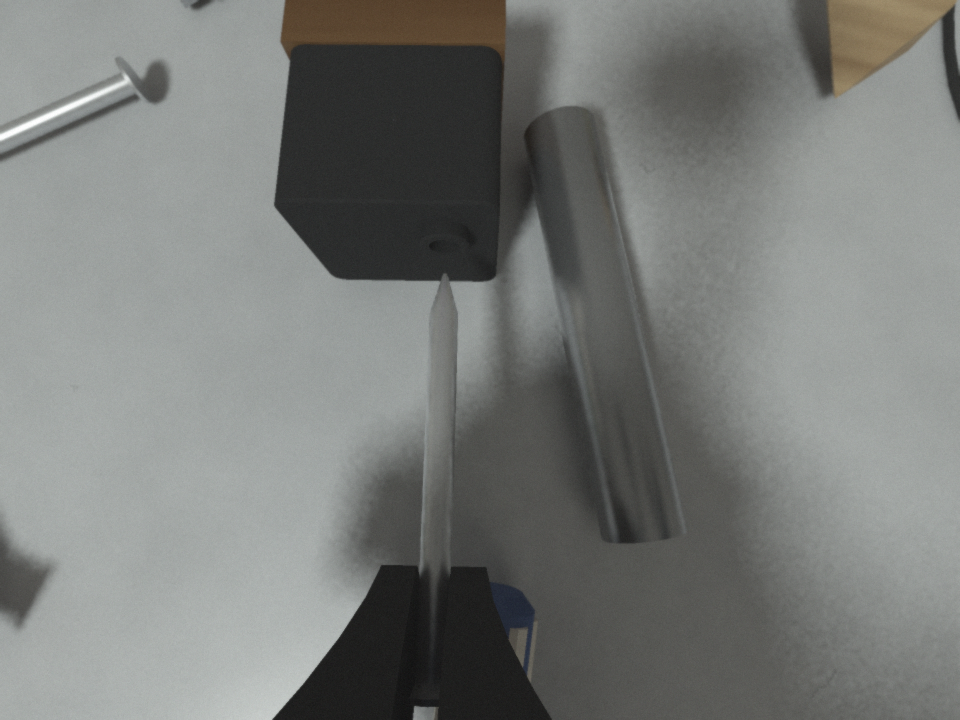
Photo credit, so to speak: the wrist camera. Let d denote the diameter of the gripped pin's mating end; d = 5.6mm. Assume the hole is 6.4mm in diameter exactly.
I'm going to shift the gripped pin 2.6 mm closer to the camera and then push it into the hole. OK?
No. That move goes the wrong way. Swing the gripped pin's tail end 3° farther from the camera, pivoting on its tip. Move the gripped pin 2.6 mm farther from the camera. Then push it straight in.
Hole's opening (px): [444, 246]
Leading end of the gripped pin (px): [445, 274]
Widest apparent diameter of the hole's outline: 31 px
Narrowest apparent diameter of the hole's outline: 13 px
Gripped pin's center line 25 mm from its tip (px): [441, 397]
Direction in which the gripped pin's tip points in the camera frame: [0.01, -0.97, 0.25]
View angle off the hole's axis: 66°
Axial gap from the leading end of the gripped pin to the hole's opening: 7.0 mm
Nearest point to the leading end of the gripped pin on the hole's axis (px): [443, 278]
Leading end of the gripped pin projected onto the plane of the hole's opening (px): [446, 241]
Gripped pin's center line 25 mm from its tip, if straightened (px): [440, 398]
